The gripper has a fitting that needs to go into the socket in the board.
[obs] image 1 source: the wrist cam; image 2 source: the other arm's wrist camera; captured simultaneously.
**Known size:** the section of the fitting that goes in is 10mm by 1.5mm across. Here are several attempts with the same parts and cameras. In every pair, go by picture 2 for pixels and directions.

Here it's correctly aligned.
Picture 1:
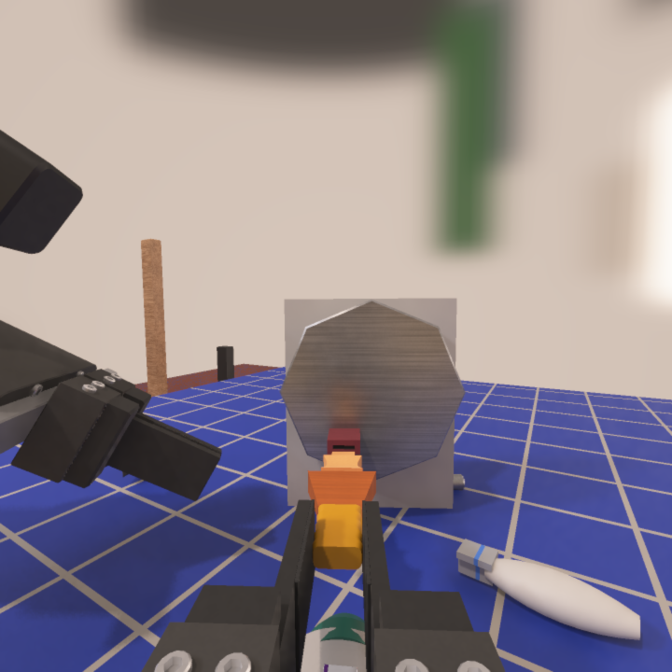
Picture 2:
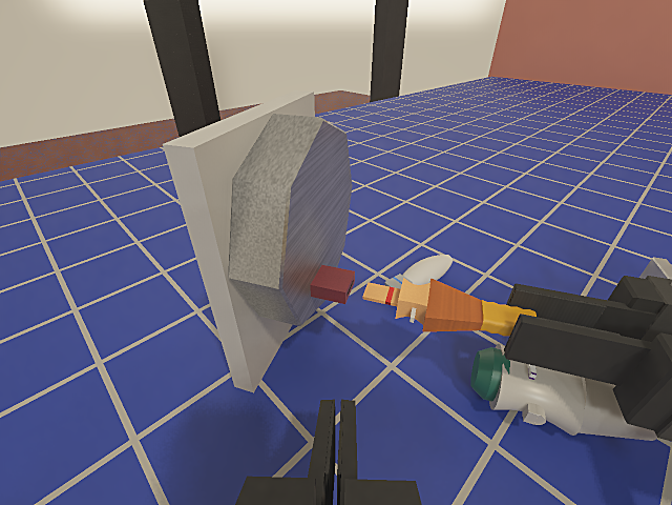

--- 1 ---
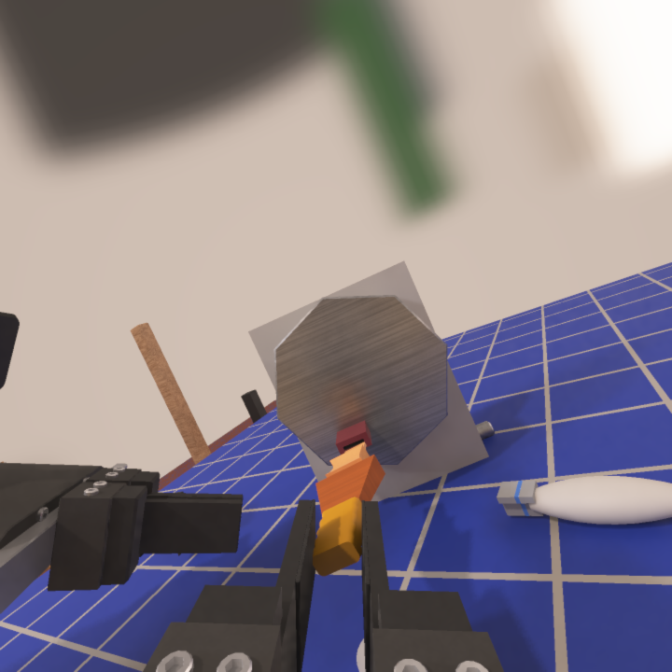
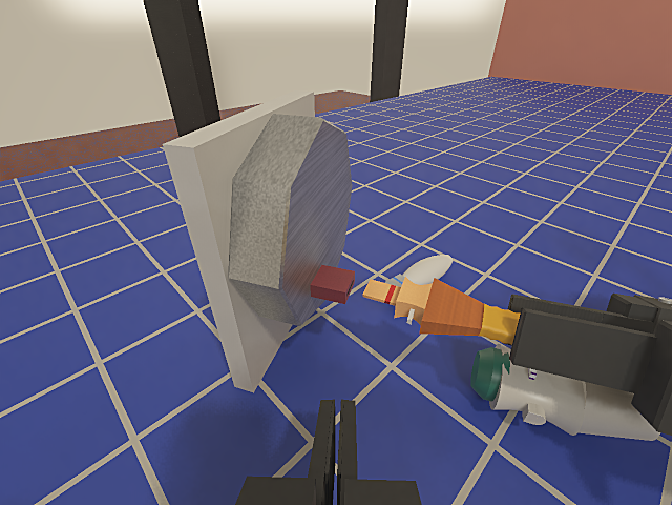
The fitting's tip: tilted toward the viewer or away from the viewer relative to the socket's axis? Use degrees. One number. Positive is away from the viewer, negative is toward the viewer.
4

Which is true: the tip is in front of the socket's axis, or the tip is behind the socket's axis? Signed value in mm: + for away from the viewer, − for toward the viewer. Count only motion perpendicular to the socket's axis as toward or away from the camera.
0.4

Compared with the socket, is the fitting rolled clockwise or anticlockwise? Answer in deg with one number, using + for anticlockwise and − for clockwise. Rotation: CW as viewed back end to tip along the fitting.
6

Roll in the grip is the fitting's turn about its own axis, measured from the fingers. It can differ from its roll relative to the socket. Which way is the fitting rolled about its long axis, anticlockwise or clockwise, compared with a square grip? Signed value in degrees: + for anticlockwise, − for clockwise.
30

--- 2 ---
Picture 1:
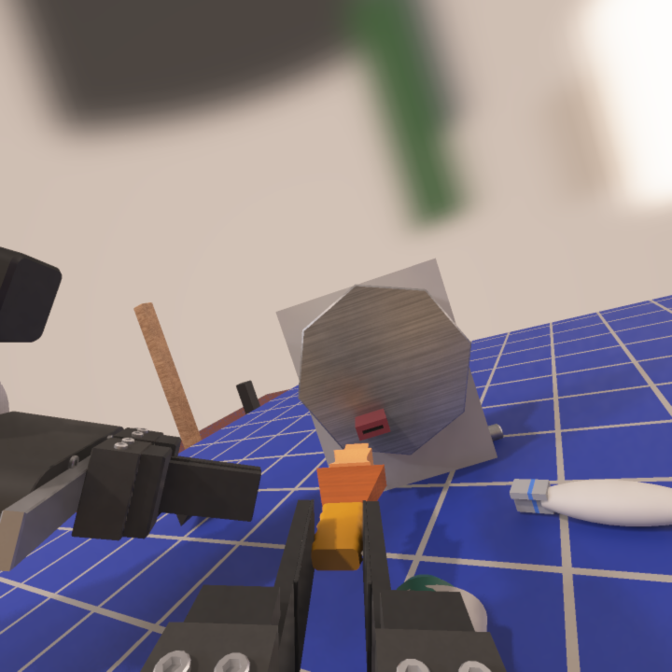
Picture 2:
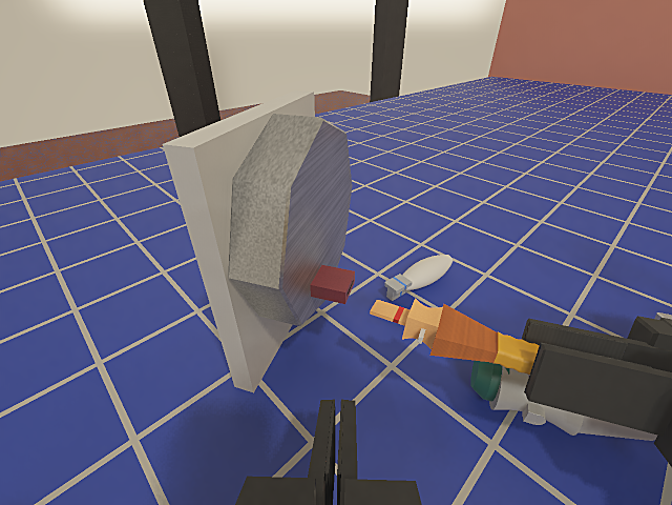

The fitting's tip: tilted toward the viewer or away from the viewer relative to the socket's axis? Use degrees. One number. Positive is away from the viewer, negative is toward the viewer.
4

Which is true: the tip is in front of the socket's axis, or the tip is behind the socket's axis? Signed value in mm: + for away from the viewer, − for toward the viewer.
-5.6

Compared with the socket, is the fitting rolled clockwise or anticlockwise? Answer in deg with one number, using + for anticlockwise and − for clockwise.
-11

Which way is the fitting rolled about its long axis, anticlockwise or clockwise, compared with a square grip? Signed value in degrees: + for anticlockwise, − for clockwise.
7

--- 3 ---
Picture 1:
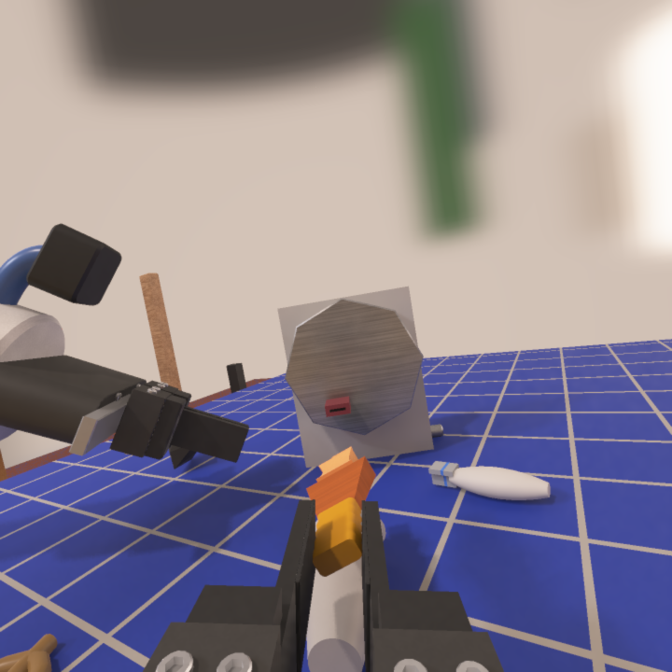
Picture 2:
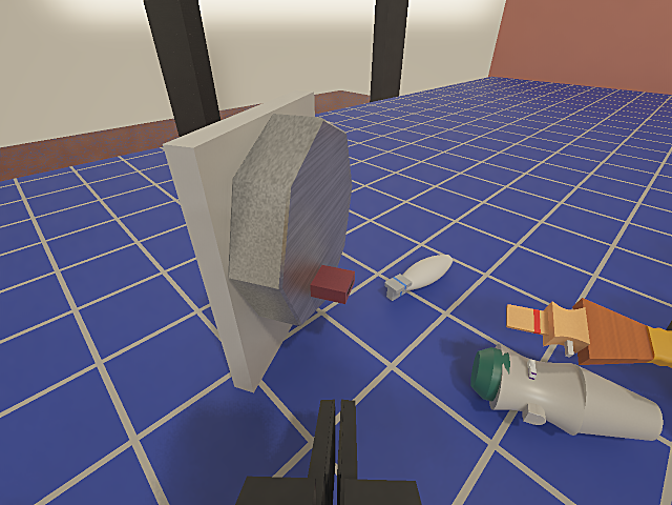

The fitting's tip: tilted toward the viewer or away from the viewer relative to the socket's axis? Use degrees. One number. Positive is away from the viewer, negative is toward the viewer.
0

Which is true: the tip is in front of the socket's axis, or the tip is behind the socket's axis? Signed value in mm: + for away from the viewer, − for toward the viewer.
4.3

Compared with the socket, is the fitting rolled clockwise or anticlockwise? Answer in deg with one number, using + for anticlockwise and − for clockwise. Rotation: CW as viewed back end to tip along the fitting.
21

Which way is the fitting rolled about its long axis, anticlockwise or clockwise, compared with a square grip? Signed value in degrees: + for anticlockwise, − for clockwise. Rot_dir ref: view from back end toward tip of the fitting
30

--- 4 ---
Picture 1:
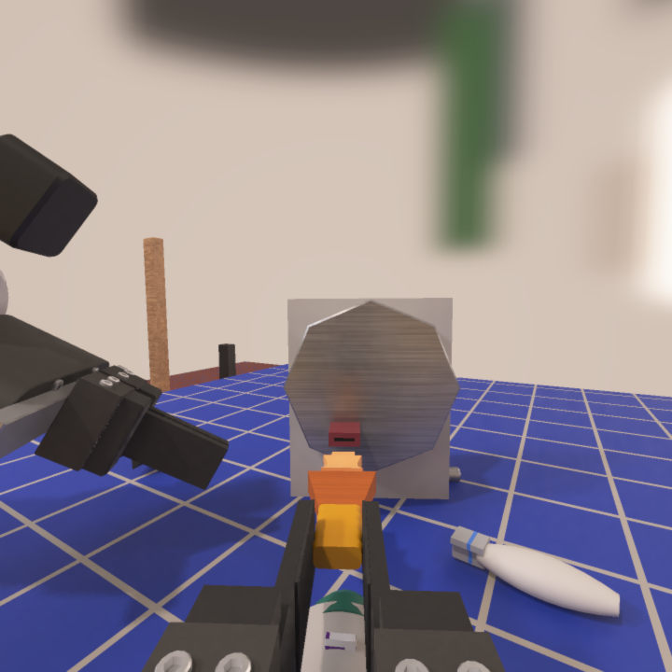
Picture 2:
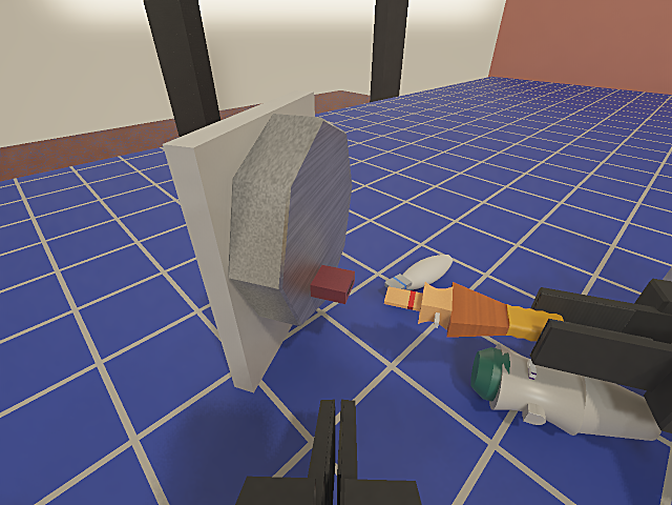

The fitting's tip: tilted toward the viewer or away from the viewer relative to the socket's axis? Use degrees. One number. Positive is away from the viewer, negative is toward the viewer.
0

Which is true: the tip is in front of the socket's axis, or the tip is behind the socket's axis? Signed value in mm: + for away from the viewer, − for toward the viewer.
0.0

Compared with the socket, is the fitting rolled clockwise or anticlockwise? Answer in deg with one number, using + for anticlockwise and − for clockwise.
0

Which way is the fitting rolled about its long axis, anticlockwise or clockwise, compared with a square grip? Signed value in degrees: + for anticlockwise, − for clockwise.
0
